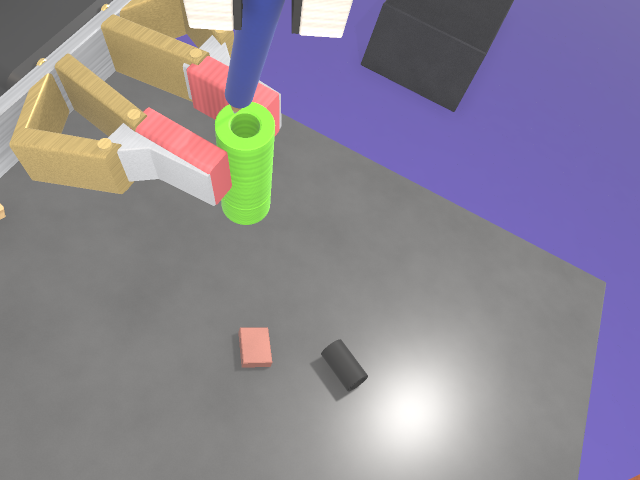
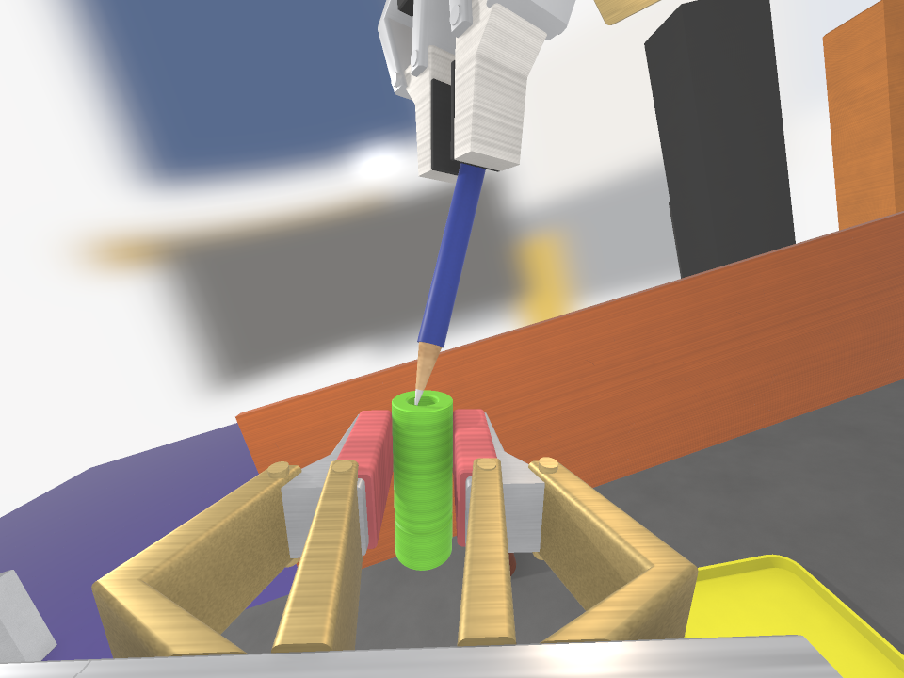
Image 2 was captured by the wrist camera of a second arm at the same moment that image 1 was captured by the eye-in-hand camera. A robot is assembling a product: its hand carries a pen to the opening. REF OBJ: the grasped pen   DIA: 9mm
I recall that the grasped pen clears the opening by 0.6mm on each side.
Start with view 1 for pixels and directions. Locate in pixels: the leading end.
(234, 112)
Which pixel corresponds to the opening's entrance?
(245, 124)
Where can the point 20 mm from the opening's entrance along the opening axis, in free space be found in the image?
(244, 86)
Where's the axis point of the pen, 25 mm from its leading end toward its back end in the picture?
(240, 89)
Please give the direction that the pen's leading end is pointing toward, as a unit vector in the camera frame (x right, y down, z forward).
[-0.20, 0.08, 0.98]
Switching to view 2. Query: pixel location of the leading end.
(416, 404)
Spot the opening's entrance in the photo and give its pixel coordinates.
(422, 399)
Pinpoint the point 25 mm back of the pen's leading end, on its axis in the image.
(434, 329)
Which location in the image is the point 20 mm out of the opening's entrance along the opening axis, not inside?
(422, 341)
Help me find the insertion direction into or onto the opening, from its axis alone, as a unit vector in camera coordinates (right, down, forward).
[-0.01, 0.98, 0.17]
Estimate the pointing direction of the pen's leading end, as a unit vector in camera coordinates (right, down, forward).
[-0.23, 0.97, -0.12]
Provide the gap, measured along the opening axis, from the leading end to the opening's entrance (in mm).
0.3
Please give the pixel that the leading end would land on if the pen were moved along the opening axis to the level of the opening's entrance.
(416, 405)
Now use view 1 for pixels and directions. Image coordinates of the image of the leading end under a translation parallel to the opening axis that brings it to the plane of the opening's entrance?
(234, 112)
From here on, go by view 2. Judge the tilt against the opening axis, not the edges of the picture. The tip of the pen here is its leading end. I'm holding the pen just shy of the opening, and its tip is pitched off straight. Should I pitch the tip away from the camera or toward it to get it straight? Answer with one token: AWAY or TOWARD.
AWAY
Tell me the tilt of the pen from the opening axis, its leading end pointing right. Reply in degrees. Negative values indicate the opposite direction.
-14
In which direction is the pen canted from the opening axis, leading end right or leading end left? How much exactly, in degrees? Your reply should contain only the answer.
14° left
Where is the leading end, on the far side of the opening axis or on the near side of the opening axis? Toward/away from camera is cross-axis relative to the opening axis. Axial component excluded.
near side
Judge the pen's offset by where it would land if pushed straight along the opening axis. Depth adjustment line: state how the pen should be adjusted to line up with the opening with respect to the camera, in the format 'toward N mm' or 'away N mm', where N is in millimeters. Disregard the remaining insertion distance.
away 5.5 mm
